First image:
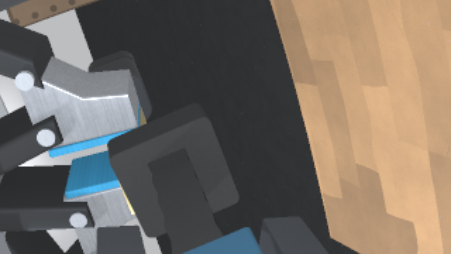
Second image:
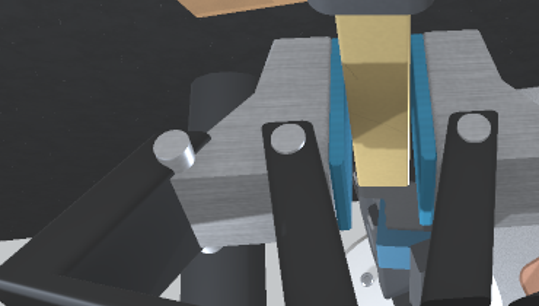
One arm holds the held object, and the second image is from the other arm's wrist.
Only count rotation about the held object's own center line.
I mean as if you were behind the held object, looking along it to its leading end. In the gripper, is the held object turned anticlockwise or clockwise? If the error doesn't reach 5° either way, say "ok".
anticlockwise
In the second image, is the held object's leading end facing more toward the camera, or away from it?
toward
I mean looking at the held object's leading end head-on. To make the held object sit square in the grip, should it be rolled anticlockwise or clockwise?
anticlockwise
